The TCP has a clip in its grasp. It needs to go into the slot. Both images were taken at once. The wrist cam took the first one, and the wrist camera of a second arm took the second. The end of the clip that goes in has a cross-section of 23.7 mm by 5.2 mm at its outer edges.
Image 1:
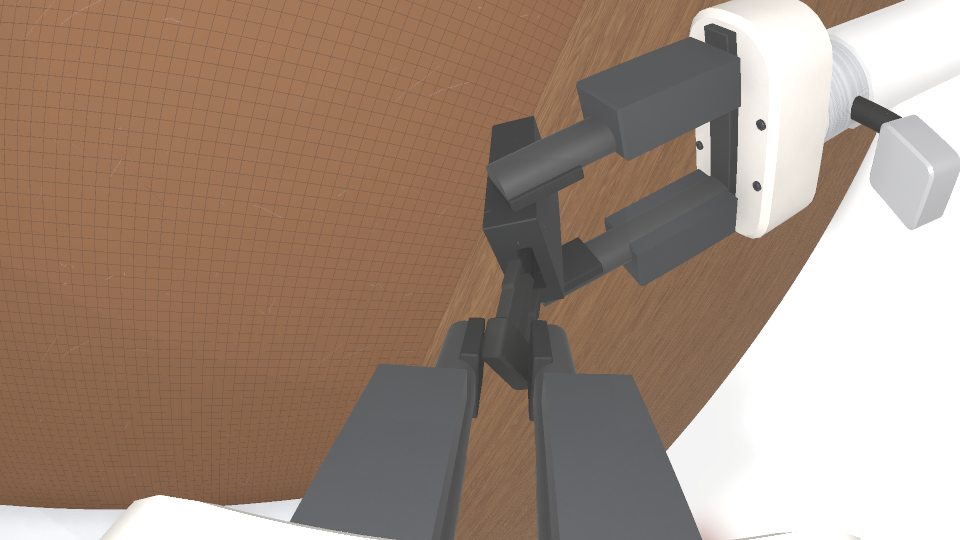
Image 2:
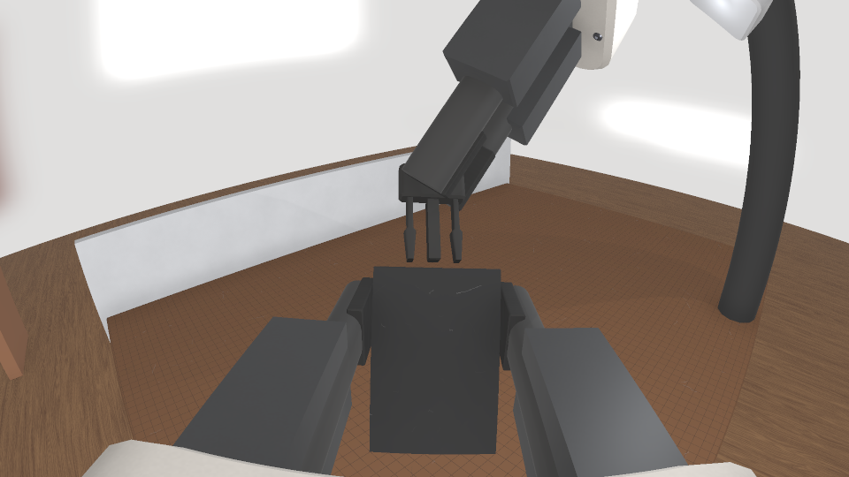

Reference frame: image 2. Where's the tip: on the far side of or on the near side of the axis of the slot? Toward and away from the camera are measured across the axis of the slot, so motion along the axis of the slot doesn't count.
far side

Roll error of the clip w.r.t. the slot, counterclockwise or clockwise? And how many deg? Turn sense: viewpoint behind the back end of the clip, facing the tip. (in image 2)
counterclockwise, 9°

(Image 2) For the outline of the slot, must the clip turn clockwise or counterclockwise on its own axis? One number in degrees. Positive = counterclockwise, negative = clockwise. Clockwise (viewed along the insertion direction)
-9

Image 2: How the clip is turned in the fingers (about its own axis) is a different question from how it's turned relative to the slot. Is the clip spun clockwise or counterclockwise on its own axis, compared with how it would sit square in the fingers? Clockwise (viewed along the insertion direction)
counterclockwise

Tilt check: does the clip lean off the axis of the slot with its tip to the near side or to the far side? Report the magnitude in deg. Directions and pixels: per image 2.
near side, 9°

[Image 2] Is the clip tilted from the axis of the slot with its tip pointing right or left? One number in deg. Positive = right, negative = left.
+3
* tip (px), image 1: x=525, y=276
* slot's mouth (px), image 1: x=532, y=269
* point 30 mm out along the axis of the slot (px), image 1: x=531, y=333
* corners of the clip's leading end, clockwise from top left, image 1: x=507, y=260, x=520, y=258, x=542, y=291, x=531, y=292
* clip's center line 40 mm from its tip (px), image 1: x=507, y=370
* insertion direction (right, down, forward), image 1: [0.07, -0.75, 0.66]
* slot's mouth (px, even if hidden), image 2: x=432, y=269
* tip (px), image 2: x=433, y=260
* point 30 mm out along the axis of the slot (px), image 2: x=433, y=195
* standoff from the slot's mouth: 3.8 mm
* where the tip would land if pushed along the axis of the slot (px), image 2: x=433, y=270
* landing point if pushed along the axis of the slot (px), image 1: x=525, y=269
